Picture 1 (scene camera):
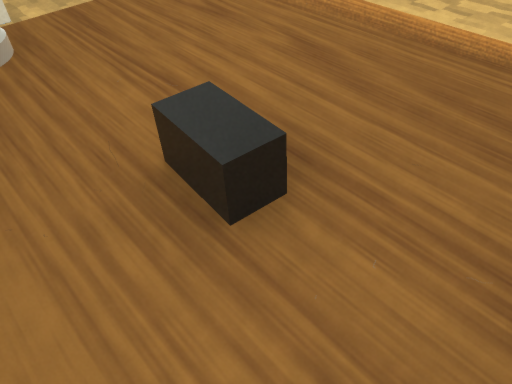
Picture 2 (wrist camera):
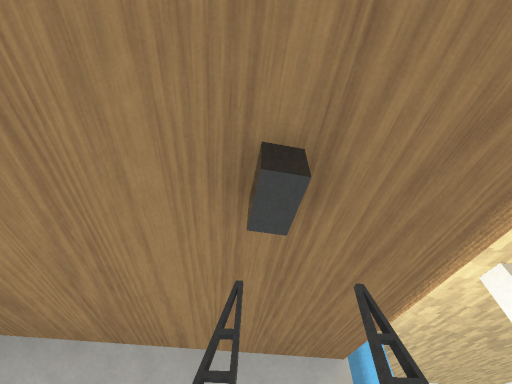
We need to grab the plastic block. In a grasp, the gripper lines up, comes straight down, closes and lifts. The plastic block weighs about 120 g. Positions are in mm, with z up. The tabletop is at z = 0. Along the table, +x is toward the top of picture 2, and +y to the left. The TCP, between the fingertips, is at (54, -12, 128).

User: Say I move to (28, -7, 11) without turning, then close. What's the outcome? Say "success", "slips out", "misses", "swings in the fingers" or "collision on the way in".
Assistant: success

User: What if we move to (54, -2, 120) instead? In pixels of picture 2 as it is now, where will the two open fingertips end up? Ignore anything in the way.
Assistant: (226, 268) and (332, 270)

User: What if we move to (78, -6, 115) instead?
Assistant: (230, 235) and (347, 237)

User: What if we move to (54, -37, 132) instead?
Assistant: (290, 291) and (406, 294)

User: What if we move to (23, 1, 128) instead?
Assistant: (224, 307) and (319, 310)

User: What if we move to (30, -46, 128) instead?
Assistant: (300, 304) and (400, 307)

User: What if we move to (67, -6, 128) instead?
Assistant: (229, 270) and (347, 272)
